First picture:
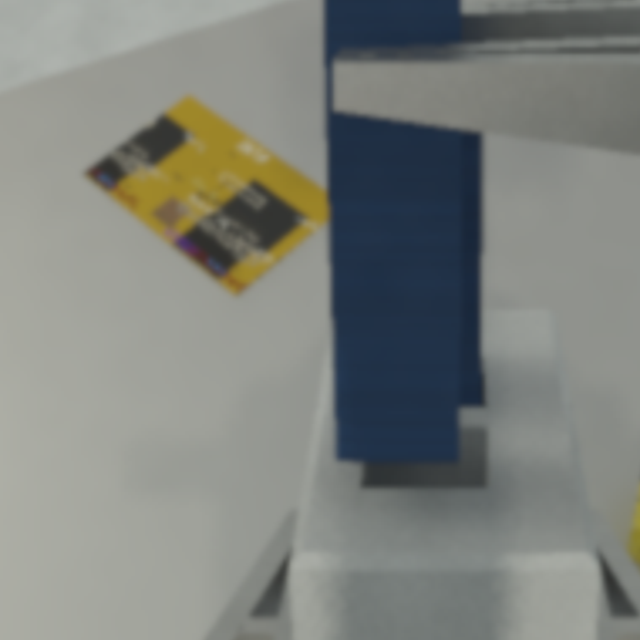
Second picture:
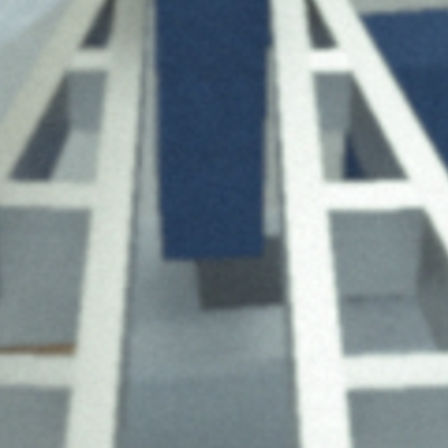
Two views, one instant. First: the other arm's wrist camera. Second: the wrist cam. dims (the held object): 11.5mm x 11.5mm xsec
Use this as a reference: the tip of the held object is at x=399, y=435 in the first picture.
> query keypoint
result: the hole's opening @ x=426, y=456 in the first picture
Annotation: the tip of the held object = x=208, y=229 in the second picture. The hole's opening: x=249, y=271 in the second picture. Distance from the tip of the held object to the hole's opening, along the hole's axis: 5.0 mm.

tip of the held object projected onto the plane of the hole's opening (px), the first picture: x=400, y=479
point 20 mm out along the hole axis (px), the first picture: x=425, y=275
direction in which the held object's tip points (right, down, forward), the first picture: [0.00, 0.96, 0.26]
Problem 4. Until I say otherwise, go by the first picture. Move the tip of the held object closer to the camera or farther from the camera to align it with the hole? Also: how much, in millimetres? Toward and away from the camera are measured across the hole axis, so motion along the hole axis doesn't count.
farther, 4.6 mm
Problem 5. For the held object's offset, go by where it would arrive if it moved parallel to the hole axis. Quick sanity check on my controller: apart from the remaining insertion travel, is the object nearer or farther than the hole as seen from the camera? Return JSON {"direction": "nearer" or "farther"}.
{"direction": "nearer"}
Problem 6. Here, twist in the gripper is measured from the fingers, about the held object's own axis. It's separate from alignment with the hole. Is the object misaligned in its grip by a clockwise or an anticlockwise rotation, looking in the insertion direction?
Anticlockwise
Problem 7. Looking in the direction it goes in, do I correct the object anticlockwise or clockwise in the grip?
clockwise
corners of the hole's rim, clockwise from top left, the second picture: x=191, y=239, x=296, y=233, x=311, y=303, x=200, y=311
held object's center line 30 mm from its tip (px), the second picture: x=209, y=23
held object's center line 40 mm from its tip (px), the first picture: x=395, y=30
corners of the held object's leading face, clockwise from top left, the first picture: x=348, y=409, x=454, y=410, x=455, y=463, x=341, y=462
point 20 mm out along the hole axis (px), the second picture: x=253, y=143
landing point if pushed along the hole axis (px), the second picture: x=208, y=260
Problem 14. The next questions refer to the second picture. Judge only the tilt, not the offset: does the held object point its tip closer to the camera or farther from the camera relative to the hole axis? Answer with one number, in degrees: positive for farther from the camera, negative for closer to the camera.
0
